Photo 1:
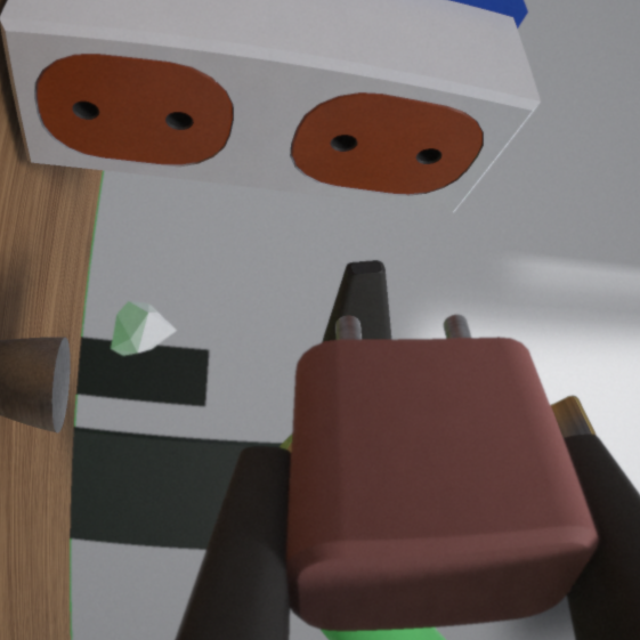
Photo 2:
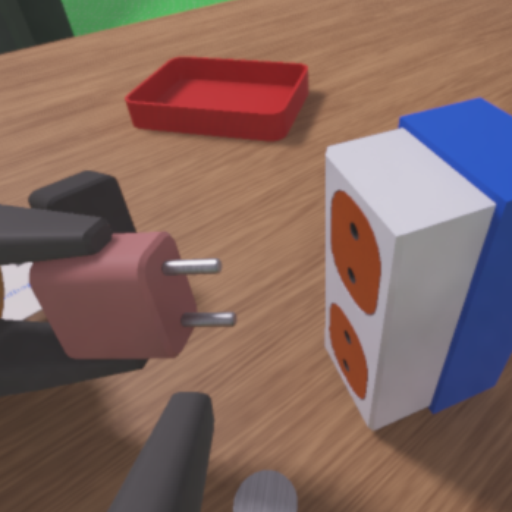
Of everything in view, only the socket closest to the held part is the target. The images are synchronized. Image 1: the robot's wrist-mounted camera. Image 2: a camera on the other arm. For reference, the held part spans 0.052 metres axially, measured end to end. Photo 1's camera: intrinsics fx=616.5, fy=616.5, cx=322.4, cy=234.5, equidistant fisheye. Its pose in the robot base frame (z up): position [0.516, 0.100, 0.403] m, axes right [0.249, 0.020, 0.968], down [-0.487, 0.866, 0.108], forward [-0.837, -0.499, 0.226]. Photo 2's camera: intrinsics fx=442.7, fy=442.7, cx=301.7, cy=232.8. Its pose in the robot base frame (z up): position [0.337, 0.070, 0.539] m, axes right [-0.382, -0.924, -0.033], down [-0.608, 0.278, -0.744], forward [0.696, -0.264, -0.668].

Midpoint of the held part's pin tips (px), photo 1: (401, 323)
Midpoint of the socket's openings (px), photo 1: (387, 149)
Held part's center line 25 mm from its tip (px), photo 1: (419, 428)
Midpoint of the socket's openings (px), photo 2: (352, 254)
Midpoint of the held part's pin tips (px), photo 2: (227, 293)
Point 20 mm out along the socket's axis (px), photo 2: (291, 274)
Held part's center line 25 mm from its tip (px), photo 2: (148, 295)
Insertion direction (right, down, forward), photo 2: [0.92, -0.28, 0.26]
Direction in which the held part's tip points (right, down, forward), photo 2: [0.98, -0.05, -0.20]
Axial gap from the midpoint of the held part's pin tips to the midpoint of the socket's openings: 39.3 mm
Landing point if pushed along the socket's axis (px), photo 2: (350, 253)
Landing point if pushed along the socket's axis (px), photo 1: (386, 145)
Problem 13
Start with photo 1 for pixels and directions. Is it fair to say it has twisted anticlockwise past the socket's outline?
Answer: Yes
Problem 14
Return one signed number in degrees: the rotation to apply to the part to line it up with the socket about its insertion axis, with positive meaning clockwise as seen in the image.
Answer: 14
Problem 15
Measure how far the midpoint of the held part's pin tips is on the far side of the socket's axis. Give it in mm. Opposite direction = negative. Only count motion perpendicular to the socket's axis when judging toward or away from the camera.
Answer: -1.4
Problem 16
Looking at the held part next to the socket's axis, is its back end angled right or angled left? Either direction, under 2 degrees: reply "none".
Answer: Right
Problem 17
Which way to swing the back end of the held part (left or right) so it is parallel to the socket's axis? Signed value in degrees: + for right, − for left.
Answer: -3
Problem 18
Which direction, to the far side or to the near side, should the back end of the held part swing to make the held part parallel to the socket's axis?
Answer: Far side
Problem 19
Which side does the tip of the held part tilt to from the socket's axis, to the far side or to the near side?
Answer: Far side
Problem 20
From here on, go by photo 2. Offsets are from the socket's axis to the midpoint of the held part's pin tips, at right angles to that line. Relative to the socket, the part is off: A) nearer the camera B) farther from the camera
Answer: B
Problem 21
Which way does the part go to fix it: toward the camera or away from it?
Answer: Toward the camera, 1.4 mm.
